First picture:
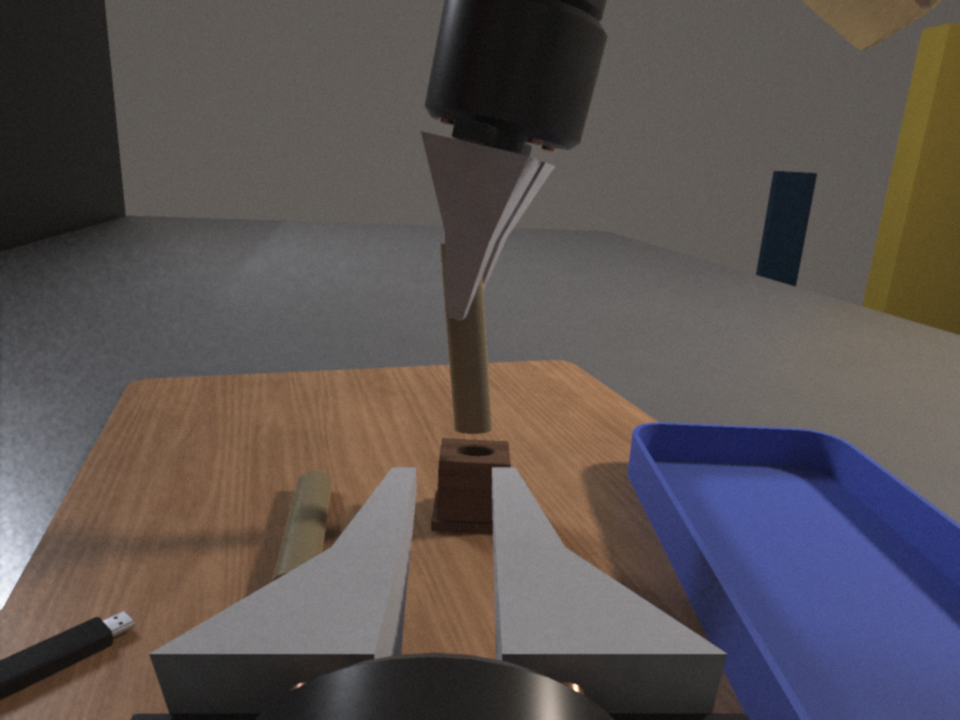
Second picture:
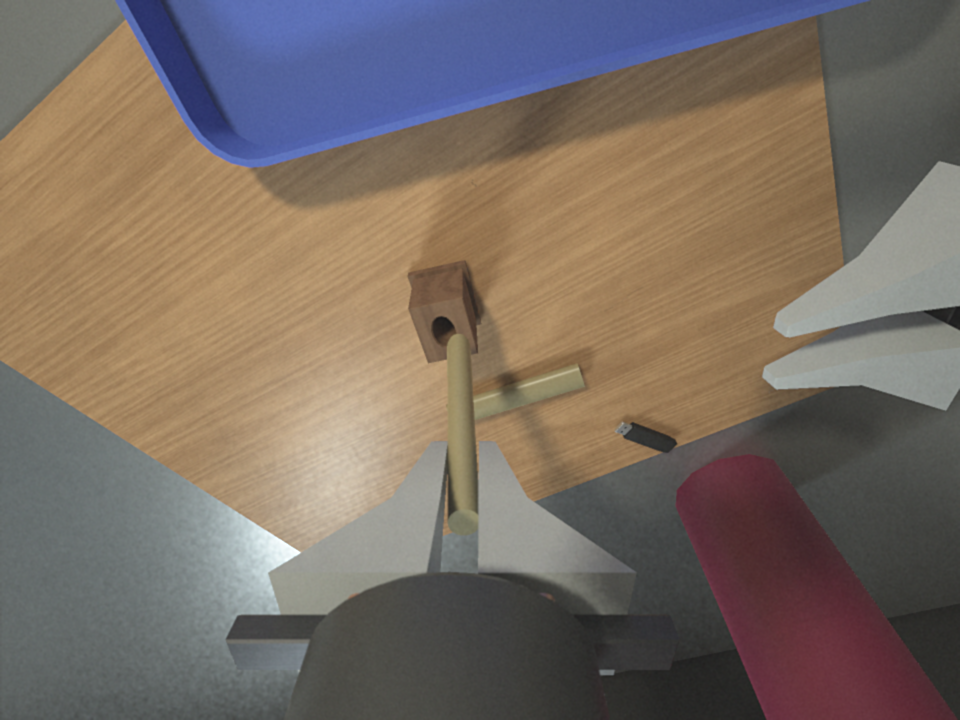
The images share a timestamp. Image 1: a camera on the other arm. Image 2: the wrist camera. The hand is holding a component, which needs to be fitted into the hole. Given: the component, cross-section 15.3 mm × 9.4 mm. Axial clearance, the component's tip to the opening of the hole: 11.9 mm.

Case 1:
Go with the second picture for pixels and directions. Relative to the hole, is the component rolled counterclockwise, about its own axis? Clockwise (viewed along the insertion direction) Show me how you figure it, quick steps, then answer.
Across its leading end, its midline runs from [447, 348] to [470, 348]
Matched to the hole, that would run from [447, 350] to [470, 346]
So it's rolled about 13° clockwise
So: No
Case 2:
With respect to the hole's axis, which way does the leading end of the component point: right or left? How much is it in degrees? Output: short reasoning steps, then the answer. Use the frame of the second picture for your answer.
Leading end at [458, 348]
50 mm back along its center line: [462, 452]
If it were straight, that would be at [459, 440]
The difference has a component of 3.6 px right
At about 3.15 px/mm, that's 3.6 / 3.15 = 1.1 mm
Its rear end leans asin(1.1 / 50) = 1° that way, so its leading end points left
So: Left, 1°
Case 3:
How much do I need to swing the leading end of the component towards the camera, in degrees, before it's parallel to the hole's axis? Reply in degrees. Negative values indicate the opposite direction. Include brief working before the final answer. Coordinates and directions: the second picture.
If it were straight, the component would be seen about 35° from end-on
It's seen about 42° from end-on
Its rear end leans 42 - 35 = 7° farther from the camera, so its leading end points closer to the camera
So: -7
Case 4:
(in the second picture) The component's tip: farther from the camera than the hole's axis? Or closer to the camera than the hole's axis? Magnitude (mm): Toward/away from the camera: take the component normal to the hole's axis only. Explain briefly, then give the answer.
The second picture: leading end at [458, 348], hole at [444, 332]
The first picture: leading end at [473, 429], hole at [475, 450]
Let g be the gap along the axis, d the offset away from the second picture's camera, and s the offset to the right in the second picture
s ≈ 6.0 mm
In the second picture it looks 6.1 mm out along the axis: 0.55 g + 0.83 d - 0.02 s = 6.1
In the first picture it looks 8.3 mm out along the axis: 0.91 g + 0.11 d - 0.4 s = 8.3
Solving: g = 11.8 mm, d = -0.3 mm
So: Closer, 0.3 mm
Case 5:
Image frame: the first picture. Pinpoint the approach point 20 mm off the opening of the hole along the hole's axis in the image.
[477, 405]
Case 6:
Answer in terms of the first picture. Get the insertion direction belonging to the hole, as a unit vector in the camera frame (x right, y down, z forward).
[-0.05, 0.96, 0.28]
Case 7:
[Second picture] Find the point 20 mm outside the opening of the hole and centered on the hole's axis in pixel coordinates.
[443, 360]
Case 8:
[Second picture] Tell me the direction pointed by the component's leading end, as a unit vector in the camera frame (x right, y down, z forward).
[-0.05, -0.69, 0.73]
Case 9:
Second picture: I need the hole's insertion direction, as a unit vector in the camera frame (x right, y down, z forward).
[-0.04, -0.60, 0.80]
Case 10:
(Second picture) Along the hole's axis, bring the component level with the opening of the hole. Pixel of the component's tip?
[458, 332]
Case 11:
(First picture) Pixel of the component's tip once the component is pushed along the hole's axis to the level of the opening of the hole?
[471, 456]
